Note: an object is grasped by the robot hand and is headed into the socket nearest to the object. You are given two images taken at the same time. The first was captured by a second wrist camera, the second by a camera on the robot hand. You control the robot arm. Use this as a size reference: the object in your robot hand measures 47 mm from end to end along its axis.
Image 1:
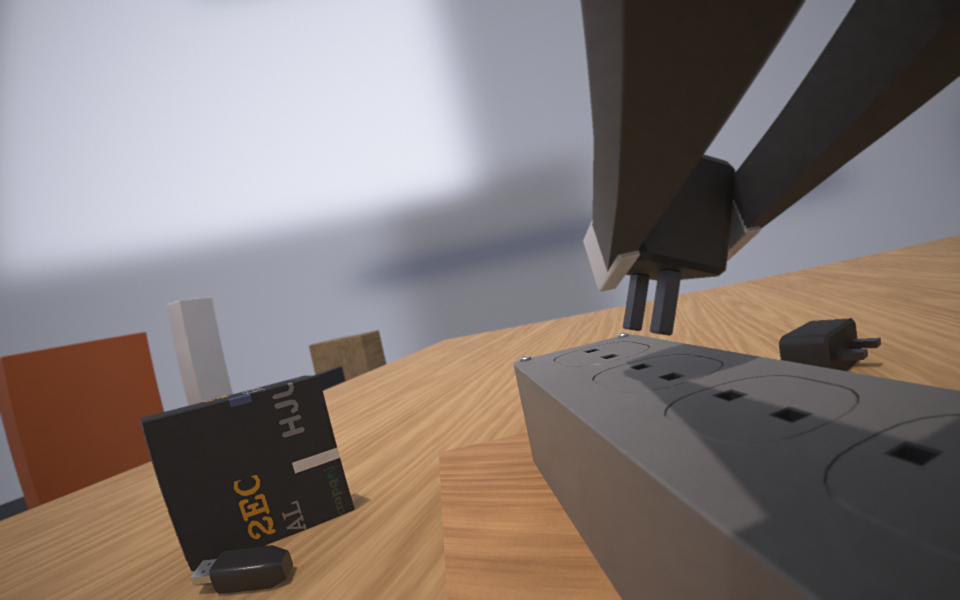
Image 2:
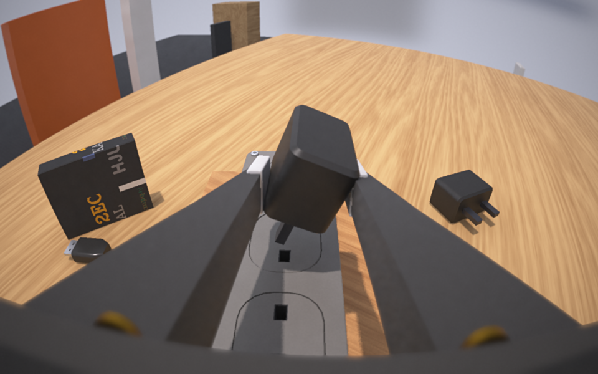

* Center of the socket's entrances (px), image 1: (655, 371)
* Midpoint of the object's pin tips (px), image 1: (645, 332)
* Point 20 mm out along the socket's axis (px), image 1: (643, 302)
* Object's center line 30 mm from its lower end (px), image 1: (659, 227)
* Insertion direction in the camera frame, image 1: [0.21, 0.98, 0.02]
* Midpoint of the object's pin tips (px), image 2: (281, 221)
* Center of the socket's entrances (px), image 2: (285, 238)
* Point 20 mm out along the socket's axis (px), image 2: (285, 205)
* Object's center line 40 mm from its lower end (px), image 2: (318, 148)
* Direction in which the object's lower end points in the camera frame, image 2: [-0.38, 0.75, 0.54]
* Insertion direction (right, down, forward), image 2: [-0.01, 0.81, 0.58]
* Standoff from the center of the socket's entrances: 12.0 mm
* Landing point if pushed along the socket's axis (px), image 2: (282, 241)
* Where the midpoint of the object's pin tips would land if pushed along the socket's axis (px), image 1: (652, 373)
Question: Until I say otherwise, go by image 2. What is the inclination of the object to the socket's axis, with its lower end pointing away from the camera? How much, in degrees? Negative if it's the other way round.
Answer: 1.4
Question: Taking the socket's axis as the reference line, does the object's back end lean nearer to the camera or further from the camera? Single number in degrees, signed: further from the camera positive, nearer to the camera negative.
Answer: -1.4
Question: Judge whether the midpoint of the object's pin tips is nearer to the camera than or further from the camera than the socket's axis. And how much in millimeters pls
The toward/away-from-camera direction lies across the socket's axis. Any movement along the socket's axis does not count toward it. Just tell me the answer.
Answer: Nearer, 1.4 mm
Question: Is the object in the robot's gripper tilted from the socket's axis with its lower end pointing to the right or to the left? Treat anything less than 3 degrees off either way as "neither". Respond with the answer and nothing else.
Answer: Left
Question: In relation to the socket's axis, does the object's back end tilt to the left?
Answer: No
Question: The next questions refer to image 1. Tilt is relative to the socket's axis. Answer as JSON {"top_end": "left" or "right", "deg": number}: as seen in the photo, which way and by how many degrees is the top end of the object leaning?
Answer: {"top_end": "right", "deg": 19.8}
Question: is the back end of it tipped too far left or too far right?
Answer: right
